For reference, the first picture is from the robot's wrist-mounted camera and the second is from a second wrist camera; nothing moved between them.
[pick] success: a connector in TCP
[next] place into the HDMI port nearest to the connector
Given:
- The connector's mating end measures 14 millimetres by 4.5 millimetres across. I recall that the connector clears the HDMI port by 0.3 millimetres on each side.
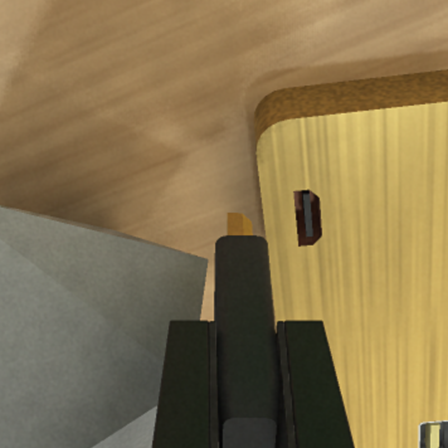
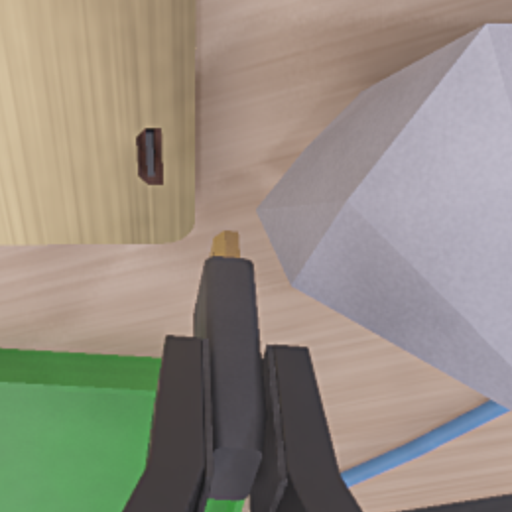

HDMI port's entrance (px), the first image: (308, 218)
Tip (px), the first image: (238, 241)
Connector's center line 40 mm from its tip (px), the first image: (246, 410)
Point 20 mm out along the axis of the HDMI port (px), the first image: (318, 283)
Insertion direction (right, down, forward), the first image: [0.01, -0.60, 0.80]
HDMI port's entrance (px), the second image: (149, 157)
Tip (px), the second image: (220, 255)
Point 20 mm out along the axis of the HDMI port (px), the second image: (147, 225)
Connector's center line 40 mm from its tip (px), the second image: (229, 432)
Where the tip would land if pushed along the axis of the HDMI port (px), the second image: (218, 194)
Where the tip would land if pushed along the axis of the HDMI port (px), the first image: (236, 185)
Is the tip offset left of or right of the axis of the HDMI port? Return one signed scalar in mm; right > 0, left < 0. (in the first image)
-14.0
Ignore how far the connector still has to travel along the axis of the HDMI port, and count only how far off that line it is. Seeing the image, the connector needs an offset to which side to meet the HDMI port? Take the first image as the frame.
The right
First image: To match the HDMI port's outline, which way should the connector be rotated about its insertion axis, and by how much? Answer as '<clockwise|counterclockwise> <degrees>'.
counterclockwise 8
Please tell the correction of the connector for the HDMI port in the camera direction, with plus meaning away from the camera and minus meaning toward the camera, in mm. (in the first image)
+10.1 mm
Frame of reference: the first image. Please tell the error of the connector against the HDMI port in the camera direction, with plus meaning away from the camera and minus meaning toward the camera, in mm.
-10.1 mm
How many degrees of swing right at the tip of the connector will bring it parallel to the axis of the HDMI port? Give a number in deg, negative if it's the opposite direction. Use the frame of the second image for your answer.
0
